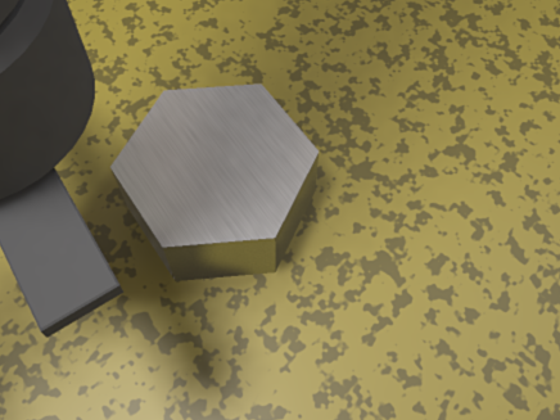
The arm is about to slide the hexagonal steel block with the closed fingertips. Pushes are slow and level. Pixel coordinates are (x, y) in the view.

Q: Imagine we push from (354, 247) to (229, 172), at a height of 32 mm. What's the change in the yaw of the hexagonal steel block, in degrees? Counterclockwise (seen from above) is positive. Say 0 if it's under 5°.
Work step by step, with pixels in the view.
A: In the view, it goes mostly left.
The center of mass is at (219, 180). Projected to the push's height, it's at (216, 164).
The push's line passes through the center of mass.
Pushing left, through the center of mass, slides it with almost no turn.
Answer: 0
